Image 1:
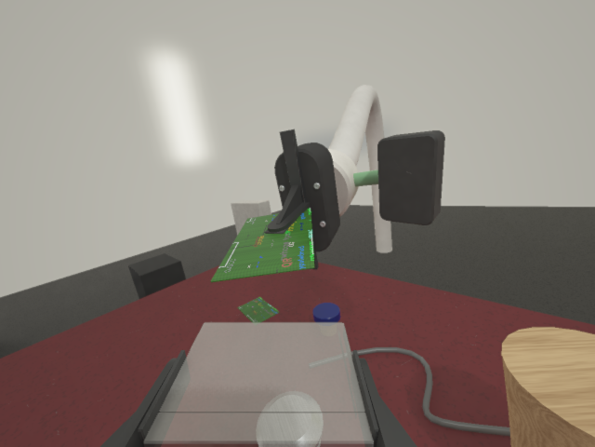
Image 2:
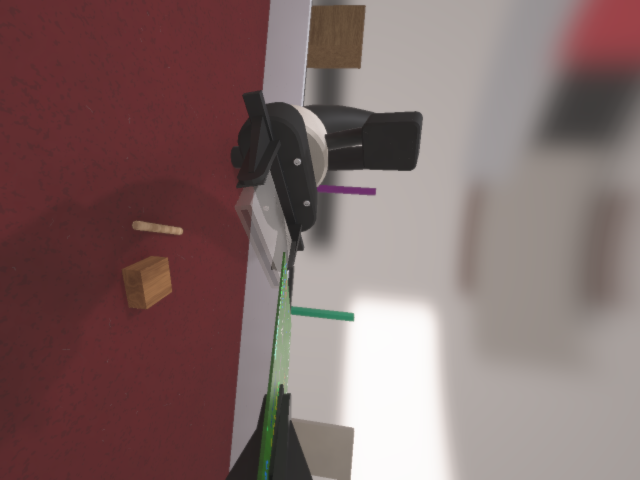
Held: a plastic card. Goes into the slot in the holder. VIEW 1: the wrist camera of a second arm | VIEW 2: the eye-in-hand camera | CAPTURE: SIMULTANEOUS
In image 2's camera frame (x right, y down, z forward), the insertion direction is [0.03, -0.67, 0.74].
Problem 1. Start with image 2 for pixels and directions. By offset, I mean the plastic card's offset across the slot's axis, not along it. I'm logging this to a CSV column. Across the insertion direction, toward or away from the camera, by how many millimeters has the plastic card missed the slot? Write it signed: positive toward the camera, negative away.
-1.4
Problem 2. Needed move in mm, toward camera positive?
1.4 mm
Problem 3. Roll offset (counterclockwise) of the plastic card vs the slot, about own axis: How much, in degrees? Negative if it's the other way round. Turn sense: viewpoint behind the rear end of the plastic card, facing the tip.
-10
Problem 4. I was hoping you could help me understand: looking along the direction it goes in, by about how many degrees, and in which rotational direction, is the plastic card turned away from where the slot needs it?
10° clockwise
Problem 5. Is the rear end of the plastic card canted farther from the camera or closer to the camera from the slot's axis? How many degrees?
Closer, 3°
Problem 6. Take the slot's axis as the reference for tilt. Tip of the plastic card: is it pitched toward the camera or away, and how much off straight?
Away, 3°
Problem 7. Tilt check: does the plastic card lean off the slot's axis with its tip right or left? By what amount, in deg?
Left, 3°
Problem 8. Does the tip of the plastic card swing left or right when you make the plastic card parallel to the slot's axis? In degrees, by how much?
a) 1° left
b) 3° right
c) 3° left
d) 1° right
b
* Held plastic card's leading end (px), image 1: (261, 275)
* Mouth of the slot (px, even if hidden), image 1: (274, 330)
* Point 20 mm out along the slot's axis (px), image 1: (277, 300)
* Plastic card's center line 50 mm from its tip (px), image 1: (273, 232)
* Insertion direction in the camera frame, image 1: [0.00, 0.34, -0.94]
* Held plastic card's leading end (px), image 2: (287, 293)
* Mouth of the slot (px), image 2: (262, 253)
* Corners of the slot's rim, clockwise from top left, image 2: (240, 210), (247, 209), (279, 285), (274, 286)
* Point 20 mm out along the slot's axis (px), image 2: (254, 282)
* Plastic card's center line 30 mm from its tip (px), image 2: (283, 354)
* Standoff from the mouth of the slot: 21.3 mm
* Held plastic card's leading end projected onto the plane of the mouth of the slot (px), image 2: (292, 260)
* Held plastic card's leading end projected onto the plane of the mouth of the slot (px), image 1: (254, 302)
